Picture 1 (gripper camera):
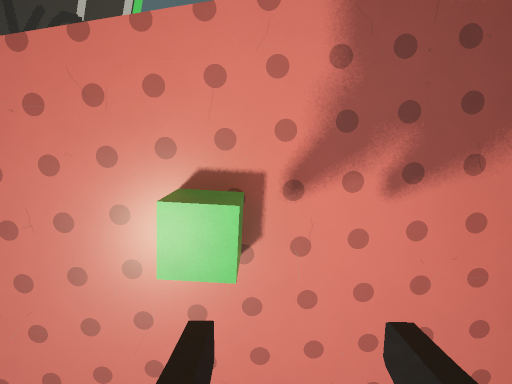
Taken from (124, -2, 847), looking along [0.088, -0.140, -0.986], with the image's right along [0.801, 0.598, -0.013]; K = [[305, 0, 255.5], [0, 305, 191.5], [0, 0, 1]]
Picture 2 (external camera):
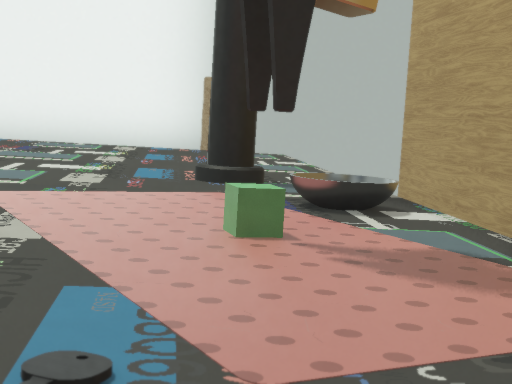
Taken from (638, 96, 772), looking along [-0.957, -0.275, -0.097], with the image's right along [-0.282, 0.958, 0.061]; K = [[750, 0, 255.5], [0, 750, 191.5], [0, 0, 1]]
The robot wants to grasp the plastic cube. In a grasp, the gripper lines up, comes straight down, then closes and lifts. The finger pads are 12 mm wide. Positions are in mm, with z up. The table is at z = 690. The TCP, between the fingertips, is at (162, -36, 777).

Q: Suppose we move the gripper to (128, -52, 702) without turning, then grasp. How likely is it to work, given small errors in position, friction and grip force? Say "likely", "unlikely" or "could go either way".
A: likely

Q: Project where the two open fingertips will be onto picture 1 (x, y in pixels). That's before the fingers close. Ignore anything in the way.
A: (161, 227) and (248, 228)

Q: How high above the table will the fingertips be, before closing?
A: 12 mm
